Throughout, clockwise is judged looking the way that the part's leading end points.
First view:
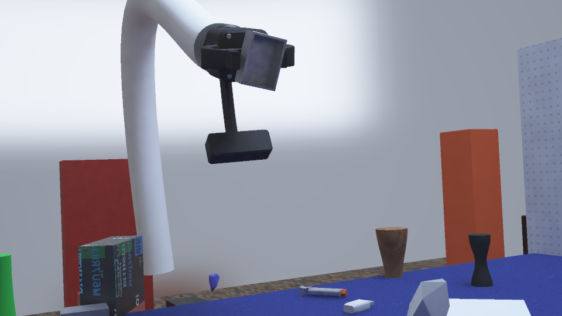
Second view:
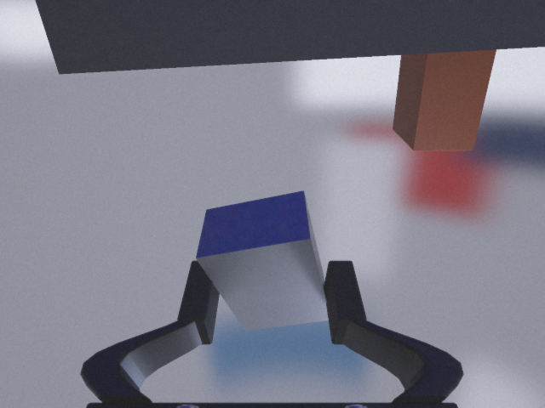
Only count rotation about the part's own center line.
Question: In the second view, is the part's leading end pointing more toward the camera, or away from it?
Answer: Away
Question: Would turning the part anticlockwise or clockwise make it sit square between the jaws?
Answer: Clockwise
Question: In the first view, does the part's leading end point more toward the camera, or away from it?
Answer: Toward
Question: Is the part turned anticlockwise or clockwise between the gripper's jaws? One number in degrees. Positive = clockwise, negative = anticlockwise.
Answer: -14
